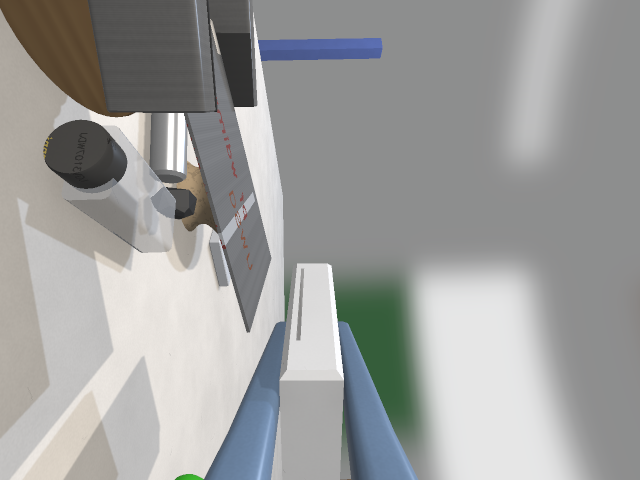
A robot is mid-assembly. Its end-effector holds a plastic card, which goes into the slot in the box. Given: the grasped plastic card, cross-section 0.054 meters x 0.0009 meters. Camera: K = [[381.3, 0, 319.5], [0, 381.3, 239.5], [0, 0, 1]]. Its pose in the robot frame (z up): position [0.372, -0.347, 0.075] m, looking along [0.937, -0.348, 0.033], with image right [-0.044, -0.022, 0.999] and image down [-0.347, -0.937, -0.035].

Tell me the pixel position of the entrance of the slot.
[300, 298]
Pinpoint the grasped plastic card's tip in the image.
[261, 288]
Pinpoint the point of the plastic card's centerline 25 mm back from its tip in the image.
[243, 217]
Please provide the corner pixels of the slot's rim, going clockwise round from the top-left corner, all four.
[301, 269], [304, 269], [300, 338], [296, 338]
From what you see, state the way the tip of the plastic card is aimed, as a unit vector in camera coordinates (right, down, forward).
[0.19, 0.93, 0.32]
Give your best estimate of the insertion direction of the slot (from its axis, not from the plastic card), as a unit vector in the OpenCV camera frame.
[-0.01, 0.94, 0.35]
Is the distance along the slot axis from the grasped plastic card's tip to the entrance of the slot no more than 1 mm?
No
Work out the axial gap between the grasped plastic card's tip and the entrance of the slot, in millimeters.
11.8
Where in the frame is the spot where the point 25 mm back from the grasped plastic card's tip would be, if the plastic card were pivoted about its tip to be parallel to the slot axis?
[258, 216]
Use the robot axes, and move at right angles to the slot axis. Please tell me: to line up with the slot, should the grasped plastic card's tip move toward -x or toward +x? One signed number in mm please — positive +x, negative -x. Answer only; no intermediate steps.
14.4
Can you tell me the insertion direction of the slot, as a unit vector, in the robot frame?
[0.00, -1.00, -0.03]
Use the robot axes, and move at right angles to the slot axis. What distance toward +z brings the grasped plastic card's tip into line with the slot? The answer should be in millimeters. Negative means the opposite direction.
13.0
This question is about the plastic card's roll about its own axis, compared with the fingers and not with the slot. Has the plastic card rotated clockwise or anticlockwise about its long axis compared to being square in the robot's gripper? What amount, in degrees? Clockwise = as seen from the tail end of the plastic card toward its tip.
0 degrees
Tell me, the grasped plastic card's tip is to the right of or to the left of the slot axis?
Left
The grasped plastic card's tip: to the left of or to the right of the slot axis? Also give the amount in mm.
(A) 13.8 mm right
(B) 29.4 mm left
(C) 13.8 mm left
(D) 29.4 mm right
C
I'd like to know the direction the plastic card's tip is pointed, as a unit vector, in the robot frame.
[-0.03, -0.99, 0.16]
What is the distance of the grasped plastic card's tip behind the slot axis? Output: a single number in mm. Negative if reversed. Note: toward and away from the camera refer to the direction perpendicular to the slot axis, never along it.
-13.6
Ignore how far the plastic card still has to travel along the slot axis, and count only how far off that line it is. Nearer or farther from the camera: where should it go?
farther
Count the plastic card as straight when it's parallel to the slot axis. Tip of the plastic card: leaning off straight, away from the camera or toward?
Toward
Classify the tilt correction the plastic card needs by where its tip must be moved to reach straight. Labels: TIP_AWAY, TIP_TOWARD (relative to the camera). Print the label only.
TIP_AWAY
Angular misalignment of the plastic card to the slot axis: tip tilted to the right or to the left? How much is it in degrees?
11 degrees right
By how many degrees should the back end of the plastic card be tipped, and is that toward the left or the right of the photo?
11°, toward the right.
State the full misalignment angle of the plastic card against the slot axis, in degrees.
12
